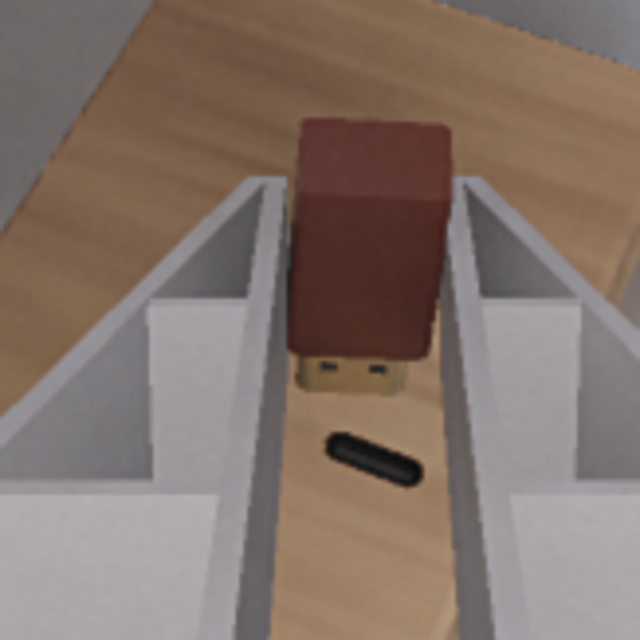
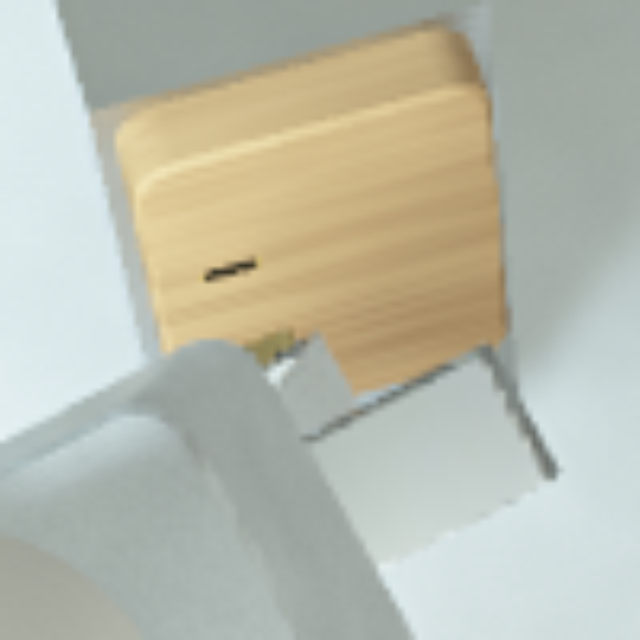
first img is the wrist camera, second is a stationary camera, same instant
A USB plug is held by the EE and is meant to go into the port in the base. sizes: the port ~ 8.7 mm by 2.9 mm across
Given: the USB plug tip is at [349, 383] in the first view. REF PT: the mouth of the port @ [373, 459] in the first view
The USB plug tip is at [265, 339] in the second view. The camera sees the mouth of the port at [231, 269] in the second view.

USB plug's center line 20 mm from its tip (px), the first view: [371, 199]
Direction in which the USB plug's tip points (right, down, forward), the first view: [-0.08, 0.68, 0.73]
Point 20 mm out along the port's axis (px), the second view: [270, 393]
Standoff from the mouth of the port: 12.6 mm
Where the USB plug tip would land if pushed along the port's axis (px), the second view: [240, 261]
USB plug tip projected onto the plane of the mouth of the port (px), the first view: [349, 467]
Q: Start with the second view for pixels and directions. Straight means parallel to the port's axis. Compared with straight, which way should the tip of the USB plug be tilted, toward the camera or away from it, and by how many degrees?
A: Away from the camera, 8°
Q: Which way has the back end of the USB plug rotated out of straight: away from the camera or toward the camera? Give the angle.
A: Away from the camera, 8°
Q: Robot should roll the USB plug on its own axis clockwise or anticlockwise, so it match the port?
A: clockwise
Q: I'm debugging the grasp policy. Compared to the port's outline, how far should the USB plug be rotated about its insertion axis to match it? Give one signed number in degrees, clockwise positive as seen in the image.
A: 24°
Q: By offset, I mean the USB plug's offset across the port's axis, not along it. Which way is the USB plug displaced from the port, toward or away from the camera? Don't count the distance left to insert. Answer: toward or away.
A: toward
